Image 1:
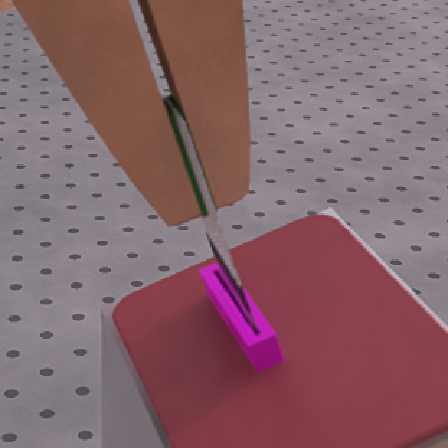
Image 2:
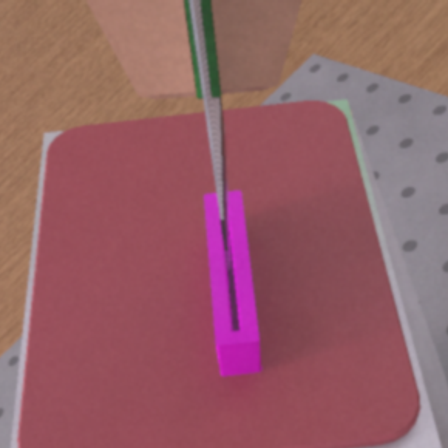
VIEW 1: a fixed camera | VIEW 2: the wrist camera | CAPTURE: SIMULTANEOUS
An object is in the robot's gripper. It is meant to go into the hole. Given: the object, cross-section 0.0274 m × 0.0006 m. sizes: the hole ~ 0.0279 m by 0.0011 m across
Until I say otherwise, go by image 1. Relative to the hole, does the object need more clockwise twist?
No.
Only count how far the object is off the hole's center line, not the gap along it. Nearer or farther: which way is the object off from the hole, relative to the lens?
Nearer
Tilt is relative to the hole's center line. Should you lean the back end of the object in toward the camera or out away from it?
toward
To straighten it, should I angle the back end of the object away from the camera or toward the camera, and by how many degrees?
Toward the camera, 5 degrees
